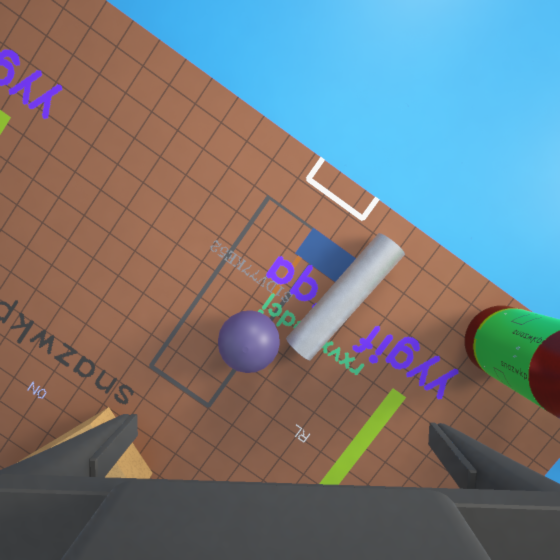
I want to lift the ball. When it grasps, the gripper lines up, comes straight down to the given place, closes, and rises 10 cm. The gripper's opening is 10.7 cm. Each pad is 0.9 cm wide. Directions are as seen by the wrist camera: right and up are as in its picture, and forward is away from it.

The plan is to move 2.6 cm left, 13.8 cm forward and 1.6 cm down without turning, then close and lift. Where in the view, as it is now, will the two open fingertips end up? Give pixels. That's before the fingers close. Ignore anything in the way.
[174, 373] and [317, 377]

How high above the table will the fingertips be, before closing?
3.0 cm

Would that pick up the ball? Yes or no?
No
